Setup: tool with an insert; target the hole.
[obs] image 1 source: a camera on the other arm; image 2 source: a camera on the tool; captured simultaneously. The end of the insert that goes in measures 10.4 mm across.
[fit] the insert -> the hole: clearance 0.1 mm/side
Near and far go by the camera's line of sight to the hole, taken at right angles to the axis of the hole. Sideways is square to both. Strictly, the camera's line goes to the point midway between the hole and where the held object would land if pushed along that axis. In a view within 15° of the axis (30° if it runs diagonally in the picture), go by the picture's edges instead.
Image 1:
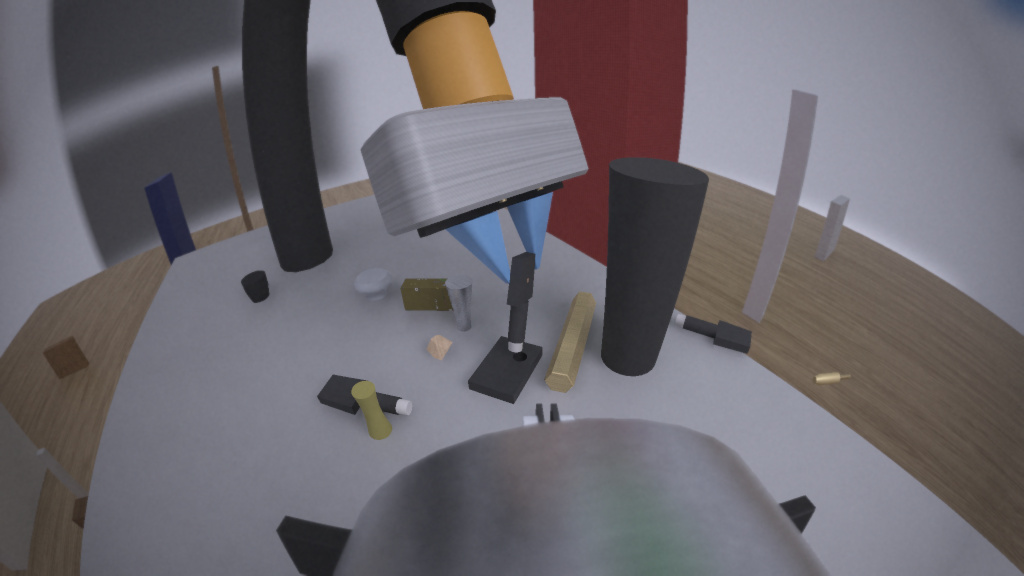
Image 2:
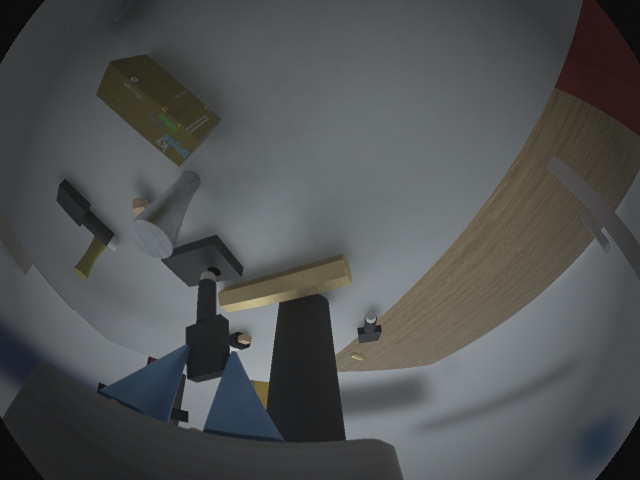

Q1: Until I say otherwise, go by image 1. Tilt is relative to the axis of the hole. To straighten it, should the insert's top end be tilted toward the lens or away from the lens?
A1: Toward the lens, 15 degrees.

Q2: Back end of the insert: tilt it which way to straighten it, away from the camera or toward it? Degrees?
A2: Toward the camera, 15°
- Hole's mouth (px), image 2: x=214, y=271
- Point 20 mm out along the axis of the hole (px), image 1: x=519, y=336
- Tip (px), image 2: x=208, y=276

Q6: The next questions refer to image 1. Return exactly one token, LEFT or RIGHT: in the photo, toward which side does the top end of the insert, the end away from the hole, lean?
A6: RIGHT

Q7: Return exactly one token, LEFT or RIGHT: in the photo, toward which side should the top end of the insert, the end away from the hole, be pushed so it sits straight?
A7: LEFT

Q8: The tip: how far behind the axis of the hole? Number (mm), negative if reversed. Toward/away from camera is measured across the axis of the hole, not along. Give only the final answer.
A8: 1
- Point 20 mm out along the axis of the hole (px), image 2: x=207, y=295
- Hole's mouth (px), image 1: x=520, y=356
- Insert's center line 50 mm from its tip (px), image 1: x=521, y=284
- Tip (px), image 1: x=515, y=349
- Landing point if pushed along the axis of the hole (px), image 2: x=210, y=268
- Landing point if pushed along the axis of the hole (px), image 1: x=515, y=355
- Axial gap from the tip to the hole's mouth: 7 mm

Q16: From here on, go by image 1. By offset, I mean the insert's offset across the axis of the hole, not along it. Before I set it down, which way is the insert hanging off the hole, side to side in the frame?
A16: Left
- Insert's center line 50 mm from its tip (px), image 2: x=206, y=341

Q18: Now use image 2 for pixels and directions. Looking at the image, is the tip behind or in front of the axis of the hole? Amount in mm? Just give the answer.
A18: In front, 2 mm
